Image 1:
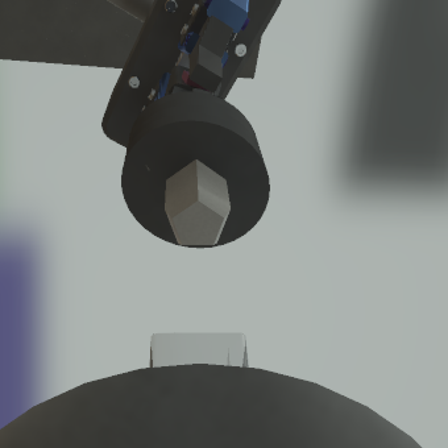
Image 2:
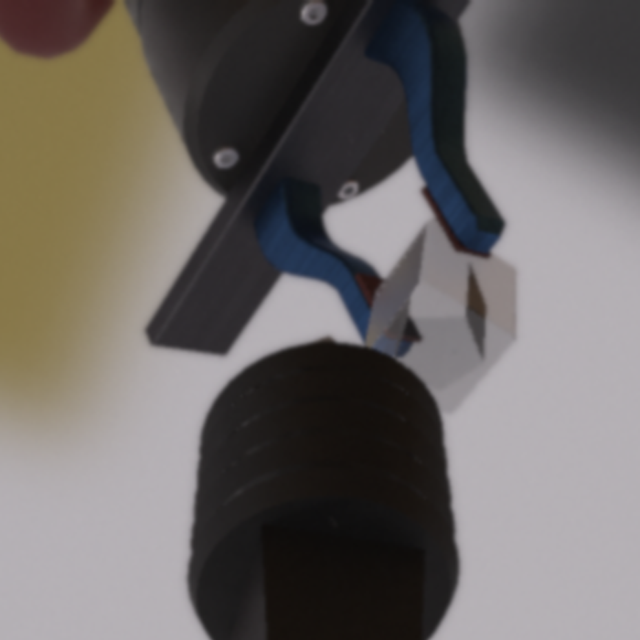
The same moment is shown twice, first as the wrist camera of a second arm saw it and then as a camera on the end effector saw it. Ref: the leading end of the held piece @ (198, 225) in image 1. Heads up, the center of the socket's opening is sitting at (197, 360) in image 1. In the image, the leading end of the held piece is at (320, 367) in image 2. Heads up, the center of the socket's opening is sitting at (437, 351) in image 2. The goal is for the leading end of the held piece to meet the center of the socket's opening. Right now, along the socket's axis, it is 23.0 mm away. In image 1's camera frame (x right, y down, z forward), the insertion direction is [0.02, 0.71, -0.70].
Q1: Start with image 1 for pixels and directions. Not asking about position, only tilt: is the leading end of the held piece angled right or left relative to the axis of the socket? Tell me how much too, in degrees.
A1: 0°
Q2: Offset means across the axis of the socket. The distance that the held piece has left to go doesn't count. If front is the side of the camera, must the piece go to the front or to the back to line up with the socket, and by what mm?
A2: To the back, 19.7 mm.
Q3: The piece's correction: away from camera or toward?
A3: Away from the camera.
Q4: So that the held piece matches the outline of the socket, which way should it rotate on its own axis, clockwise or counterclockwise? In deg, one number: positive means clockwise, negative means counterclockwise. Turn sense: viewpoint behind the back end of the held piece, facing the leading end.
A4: 18
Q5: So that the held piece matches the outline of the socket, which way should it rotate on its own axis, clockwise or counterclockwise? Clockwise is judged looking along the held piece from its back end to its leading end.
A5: clockwise
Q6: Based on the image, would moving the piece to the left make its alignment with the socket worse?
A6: No
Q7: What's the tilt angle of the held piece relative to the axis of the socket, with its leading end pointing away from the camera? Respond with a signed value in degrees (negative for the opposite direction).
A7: -9
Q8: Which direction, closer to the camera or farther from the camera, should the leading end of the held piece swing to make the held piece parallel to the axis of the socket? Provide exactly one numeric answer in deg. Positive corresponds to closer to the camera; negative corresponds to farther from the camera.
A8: -9
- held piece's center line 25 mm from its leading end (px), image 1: (195, 180)
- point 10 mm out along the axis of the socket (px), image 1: (197, 327)
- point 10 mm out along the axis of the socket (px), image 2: (434, 383)
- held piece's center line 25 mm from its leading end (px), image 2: (321, 478)
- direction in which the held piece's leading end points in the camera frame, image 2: [-0.01, -0.71, 0.71]
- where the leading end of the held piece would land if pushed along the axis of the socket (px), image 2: (338, 293)
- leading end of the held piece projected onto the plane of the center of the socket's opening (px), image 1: (200, 296)
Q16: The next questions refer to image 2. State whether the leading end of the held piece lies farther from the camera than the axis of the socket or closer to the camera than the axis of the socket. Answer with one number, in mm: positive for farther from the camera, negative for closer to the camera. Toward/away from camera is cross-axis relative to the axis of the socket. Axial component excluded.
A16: -7.9
